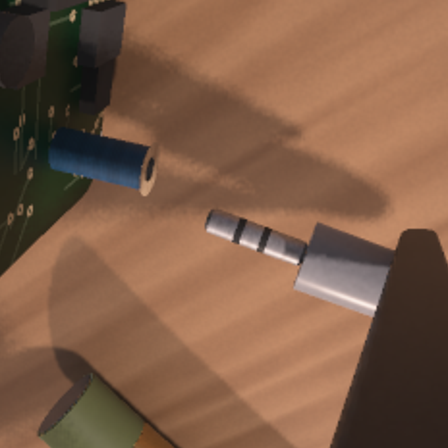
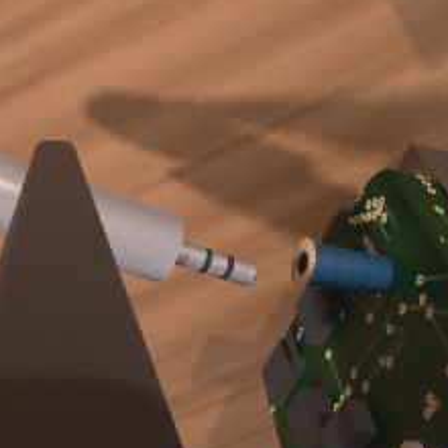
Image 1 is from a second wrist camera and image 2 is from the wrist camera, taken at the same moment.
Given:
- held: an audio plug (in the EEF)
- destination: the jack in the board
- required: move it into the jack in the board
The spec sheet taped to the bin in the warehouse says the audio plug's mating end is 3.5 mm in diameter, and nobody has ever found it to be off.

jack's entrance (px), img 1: (149, 169)
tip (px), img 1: (207, 218)
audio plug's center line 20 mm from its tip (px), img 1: (346, 270)
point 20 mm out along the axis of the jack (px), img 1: (282, 199)
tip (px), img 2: (252, 275)
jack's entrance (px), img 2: (302, 263)
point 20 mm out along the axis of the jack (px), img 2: (184, 243)
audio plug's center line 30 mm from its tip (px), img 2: (57, 212)
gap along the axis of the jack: 11.3 mm
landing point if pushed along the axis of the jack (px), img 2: (320, 285)
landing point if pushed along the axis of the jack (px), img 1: (130, 200)

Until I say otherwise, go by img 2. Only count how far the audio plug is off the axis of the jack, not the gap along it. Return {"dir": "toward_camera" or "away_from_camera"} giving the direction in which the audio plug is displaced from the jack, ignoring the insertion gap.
{"dir": "toward_camera"}

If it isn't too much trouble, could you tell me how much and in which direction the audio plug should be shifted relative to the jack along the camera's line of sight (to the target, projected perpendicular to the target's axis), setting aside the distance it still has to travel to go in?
7.1 mm away from the camera

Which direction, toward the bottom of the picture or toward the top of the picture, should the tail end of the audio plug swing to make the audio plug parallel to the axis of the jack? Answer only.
down

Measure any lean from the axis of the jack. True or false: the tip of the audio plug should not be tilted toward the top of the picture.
False

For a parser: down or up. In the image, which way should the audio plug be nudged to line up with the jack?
up

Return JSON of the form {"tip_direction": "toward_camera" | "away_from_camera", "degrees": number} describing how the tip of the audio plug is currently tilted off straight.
{"tip_direction": "away_from_camera", "degrees": 4.9}

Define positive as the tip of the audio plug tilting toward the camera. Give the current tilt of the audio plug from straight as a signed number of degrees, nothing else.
-4.9

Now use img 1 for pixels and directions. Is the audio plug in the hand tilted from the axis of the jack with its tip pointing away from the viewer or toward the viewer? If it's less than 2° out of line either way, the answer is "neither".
toward

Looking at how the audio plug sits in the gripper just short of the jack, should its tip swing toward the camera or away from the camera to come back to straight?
Its tip should swing 4.3° away from the camera.

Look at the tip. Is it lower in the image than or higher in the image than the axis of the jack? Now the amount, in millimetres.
lower, 4.9 mm
